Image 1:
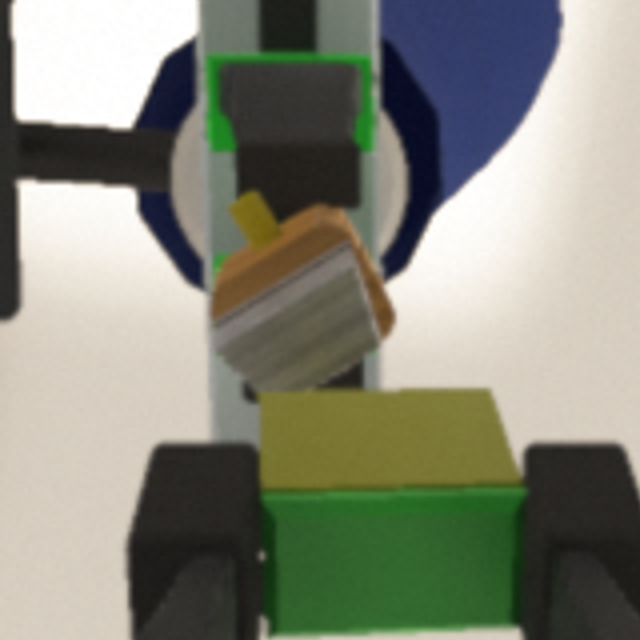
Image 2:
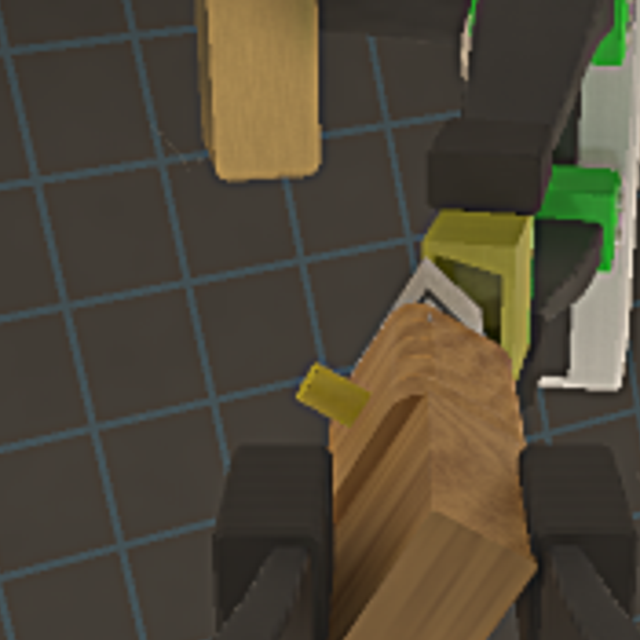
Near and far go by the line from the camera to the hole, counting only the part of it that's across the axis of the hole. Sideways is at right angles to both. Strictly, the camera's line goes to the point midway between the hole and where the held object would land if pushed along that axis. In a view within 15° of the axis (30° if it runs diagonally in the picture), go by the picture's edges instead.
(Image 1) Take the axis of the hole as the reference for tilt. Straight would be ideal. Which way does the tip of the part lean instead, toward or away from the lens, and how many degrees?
Toward the lens, 11°

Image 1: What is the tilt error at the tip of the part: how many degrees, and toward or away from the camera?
11° toward the camera

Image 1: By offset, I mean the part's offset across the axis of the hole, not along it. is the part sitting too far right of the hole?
no

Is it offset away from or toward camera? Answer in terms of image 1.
Toward

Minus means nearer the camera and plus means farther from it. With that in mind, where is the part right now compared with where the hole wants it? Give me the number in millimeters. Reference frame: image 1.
-3.3 mm
